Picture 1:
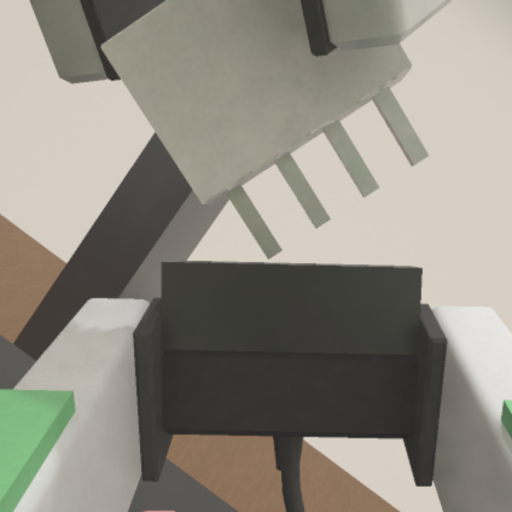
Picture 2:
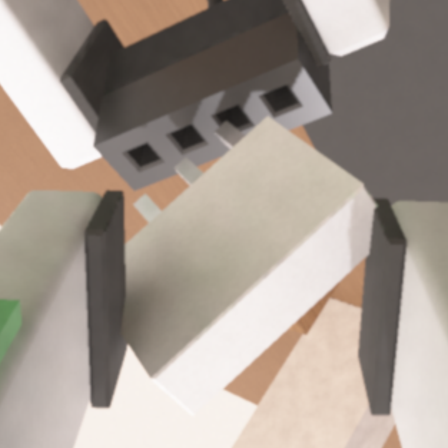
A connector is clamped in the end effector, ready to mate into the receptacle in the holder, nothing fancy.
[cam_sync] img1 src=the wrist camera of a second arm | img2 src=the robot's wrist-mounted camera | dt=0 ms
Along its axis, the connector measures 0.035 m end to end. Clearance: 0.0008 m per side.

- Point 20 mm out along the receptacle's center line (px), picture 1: (295, 117)
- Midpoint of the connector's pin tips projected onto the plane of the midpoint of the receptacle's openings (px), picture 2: (168, 149)
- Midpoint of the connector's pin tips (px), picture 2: (164, 185)
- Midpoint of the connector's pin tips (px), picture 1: (347, 208)
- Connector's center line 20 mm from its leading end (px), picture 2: (223, 246)
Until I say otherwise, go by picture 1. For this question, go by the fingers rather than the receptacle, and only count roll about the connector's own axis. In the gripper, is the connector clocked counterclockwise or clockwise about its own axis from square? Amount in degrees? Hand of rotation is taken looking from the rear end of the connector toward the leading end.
36° counterclockwise
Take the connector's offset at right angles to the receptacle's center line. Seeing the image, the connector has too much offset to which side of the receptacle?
The right
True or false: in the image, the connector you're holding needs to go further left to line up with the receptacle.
True
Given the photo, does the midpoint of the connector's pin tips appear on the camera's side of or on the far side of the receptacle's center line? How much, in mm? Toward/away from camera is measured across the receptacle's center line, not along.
0.6 mm to the far side
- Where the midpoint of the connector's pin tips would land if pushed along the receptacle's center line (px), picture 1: (345, 265)
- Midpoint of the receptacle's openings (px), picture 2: (209, 130)
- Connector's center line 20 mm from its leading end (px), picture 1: (269, 82)
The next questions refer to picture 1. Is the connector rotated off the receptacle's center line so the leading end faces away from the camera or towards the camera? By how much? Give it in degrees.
3° away
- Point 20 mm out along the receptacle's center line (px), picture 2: (202, 230)
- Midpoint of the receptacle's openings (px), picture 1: (292, 263)
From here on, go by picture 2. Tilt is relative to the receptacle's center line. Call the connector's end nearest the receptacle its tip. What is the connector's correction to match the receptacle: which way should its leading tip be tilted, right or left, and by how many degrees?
Right, 26 degrees
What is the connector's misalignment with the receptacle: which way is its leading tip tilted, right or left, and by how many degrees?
Left, 26 degrees
